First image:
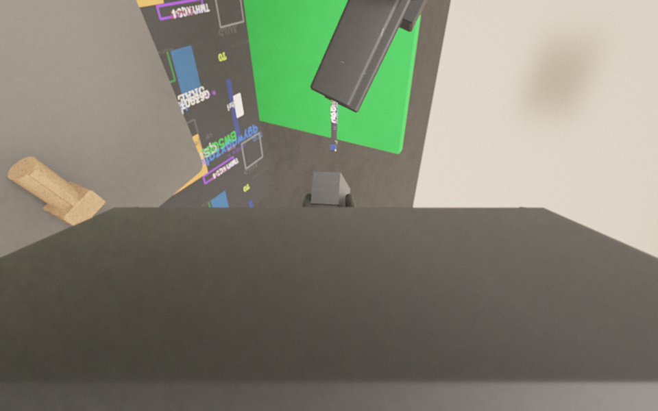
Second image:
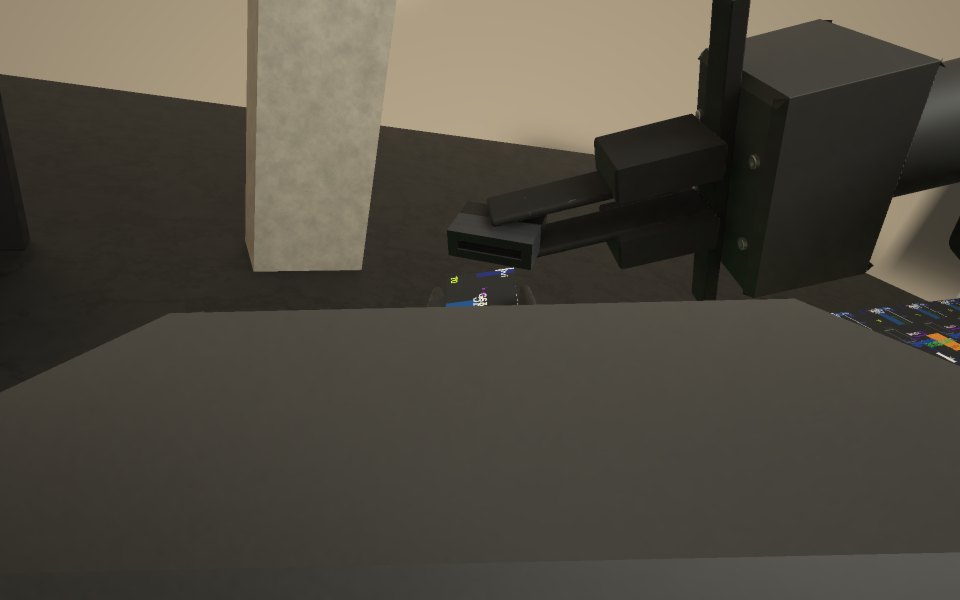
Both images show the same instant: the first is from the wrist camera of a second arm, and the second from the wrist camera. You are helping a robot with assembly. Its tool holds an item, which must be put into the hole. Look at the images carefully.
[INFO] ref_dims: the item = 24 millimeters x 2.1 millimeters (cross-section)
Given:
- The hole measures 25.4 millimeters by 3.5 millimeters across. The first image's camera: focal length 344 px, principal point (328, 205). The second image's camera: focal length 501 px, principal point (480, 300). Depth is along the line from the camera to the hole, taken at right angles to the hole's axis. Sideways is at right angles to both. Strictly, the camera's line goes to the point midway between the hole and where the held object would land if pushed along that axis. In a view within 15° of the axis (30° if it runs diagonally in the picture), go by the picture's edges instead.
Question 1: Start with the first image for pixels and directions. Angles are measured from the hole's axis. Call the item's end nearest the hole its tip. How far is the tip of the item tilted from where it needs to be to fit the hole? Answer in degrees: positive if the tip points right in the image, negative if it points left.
+4°
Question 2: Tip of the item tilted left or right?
Right
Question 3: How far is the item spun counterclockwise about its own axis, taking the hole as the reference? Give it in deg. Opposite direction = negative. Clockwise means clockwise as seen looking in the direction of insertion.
8
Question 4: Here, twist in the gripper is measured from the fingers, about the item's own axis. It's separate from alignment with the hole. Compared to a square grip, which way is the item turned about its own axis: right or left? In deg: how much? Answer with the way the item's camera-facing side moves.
Right, 8 deg
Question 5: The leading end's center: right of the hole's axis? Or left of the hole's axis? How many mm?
Left, 1.0 mm
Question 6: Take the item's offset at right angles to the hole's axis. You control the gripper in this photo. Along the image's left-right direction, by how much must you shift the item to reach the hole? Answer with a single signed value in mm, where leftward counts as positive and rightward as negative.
-1.0 mm
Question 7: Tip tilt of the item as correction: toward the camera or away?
As correction, the tip should be tilted 19° toward the camera.
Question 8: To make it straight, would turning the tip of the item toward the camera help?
Yes
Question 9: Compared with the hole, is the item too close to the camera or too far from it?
Too close
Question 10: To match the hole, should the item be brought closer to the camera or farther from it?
Farther
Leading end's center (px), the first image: (333, 150)
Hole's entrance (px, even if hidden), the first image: (333, 181)
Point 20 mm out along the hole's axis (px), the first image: (336, 140)
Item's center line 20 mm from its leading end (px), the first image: (334, 106)
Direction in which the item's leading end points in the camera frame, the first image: [-0.02, 0.98, 0.19]
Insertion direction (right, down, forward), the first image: [-0.08, 0.99, -0.15]
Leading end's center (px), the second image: (480, 274)
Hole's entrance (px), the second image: (488, 250)
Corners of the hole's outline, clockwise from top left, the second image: (457, 240), (521, 251), (520, 259), (457, 248)
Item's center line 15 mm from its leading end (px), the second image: (481, 300)
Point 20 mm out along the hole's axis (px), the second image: (470, 280)
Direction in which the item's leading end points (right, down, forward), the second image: [-0.01, -0.64, 0.77]
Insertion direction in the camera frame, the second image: [0.33, -0.61, 0.72]
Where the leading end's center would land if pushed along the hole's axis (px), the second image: (493, 252)
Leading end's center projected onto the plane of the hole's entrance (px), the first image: (331, 180)
